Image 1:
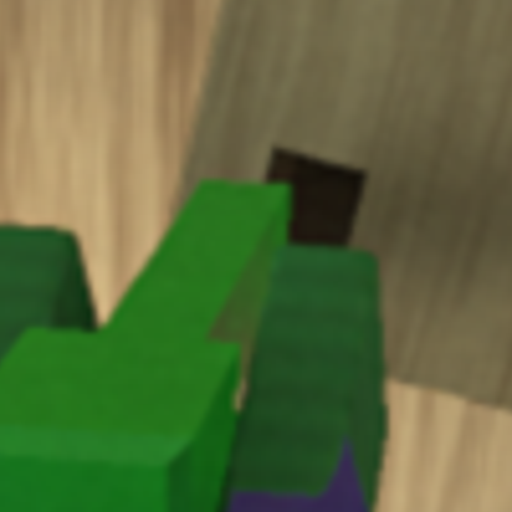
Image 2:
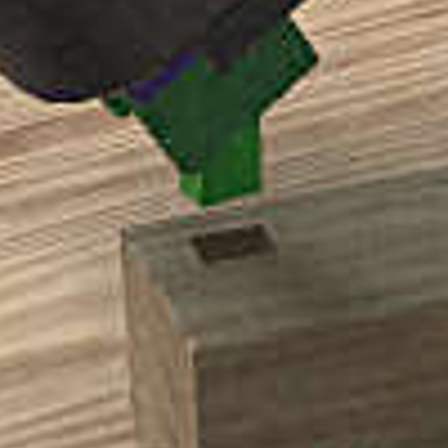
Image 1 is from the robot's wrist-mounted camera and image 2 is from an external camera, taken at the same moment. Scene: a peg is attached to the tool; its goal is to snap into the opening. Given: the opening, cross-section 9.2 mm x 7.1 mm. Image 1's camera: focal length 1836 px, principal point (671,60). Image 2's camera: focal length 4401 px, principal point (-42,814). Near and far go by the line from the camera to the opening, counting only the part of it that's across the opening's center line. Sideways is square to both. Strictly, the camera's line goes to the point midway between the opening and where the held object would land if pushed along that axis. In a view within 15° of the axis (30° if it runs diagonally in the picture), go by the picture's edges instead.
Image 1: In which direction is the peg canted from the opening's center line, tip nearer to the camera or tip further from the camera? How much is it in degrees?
0°

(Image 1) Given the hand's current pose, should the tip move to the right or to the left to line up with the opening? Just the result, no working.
Right

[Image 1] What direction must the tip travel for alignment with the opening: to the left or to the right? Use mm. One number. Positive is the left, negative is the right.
-3.1

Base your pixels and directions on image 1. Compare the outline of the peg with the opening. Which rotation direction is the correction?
Clockwise
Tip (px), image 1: (244,236)
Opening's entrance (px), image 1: (305,216)
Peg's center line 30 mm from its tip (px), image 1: (125,445)
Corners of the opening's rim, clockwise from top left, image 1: (272,145), (368,171), (338,285), (243,260)
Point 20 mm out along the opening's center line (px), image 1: (247,333)
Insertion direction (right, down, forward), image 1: [-0.01, -0.28, 0.96]
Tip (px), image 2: (221,189)
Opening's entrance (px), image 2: (233,244)
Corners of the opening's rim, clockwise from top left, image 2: (187,237), (261,223), (279,250), (203,264)
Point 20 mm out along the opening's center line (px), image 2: (225,89)
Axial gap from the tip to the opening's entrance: 5.6 mm
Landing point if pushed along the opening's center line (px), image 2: (223,232)
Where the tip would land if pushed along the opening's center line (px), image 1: (260,207)
